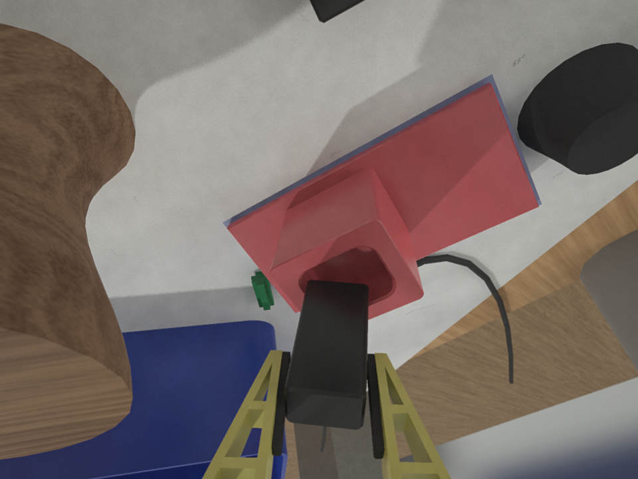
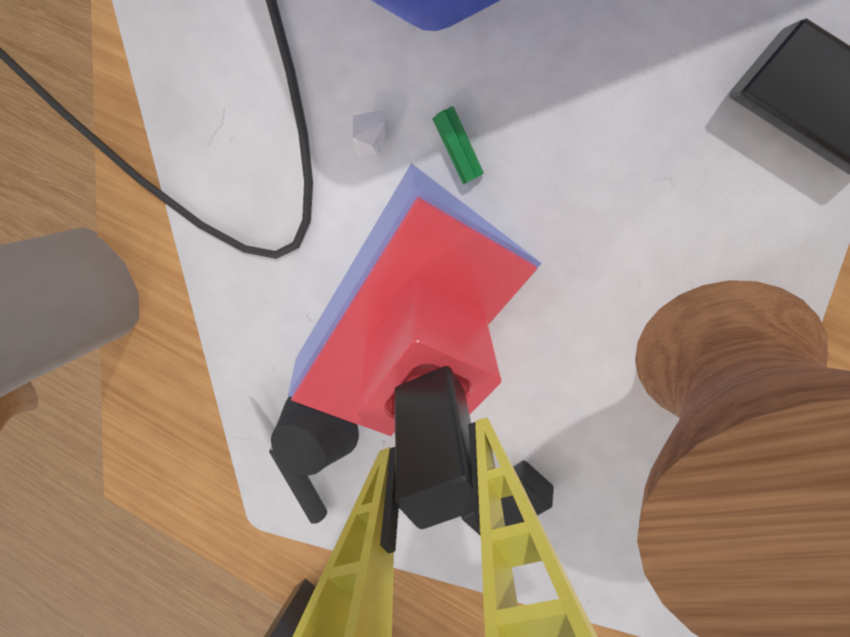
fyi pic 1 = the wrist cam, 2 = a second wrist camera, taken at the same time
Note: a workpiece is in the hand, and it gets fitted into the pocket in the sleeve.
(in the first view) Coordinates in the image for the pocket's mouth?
x=347, y=284
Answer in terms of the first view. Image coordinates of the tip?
x=337, y=297
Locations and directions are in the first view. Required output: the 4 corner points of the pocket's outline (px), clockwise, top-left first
x=294, y=277, x=368, y=242, x=399, y=291, x=328, y=321
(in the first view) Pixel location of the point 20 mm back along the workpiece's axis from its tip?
x=332, y=339
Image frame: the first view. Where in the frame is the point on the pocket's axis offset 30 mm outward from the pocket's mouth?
x=347, y=347
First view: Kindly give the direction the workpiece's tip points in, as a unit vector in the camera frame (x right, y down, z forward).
[0.11, -0.55, 0.83]
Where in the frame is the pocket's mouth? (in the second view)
x=427, y=399
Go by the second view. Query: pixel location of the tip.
x=429, y=389
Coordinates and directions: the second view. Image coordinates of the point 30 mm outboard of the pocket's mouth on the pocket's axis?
x=431, y=471
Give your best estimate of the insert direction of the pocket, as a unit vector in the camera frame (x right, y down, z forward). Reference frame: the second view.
[-0.03, -0.59, 0.80]
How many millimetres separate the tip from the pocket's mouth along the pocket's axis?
1 mm
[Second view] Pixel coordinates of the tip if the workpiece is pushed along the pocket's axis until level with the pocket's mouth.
x=429, y=387
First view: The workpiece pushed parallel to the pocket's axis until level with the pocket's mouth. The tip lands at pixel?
x=337, y=295
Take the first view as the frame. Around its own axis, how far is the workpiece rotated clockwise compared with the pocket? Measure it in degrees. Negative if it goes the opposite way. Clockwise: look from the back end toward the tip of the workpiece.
32
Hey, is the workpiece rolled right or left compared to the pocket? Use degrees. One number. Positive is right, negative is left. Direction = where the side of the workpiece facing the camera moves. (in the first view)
32
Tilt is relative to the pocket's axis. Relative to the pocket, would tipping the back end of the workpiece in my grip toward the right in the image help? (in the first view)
Yes
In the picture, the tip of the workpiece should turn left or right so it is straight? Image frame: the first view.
left
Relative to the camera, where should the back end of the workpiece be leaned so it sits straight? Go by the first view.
Toward the camera
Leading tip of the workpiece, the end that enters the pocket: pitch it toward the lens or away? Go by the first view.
Away
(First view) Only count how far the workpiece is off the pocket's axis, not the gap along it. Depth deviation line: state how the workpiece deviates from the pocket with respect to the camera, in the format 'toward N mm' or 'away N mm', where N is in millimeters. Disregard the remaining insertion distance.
away 5 mm
